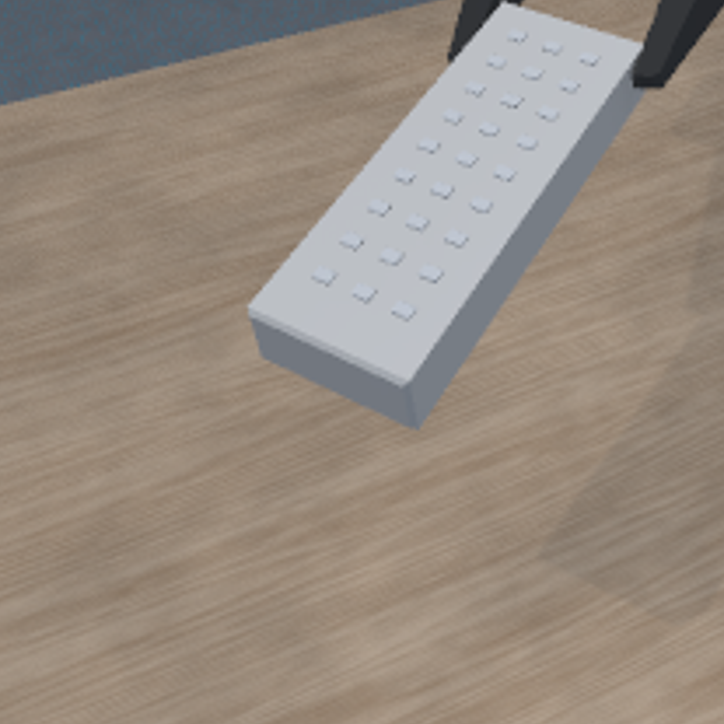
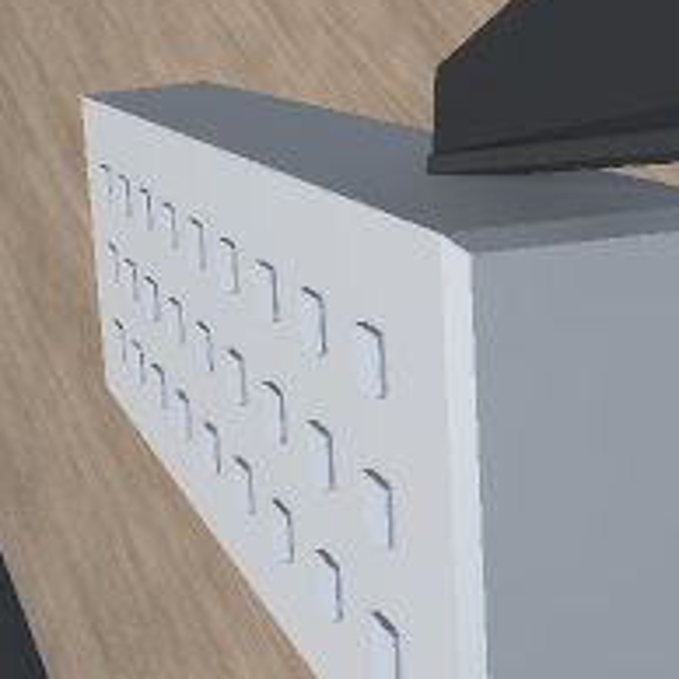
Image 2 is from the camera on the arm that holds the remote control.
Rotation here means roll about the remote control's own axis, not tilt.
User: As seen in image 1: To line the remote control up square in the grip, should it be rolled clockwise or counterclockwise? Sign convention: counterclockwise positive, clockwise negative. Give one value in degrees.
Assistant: +8.5
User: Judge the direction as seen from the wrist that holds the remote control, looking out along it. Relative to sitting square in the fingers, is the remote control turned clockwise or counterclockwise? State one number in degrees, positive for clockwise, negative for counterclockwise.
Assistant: -8.5
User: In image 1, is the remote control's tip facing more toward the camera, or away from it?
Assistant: Toward
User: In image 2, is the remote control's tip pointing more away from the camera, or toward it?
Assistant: Away
